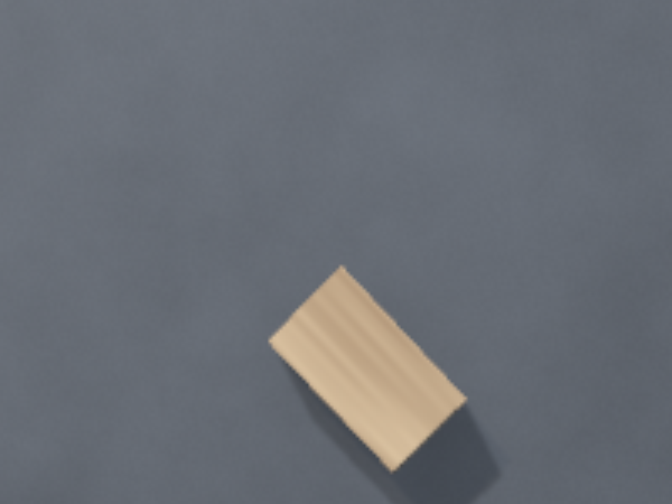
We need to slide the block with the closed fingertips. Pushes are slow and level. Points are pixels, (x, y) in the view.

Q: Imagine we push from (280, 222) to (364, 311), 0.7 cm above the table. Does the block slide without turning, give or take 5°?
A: No
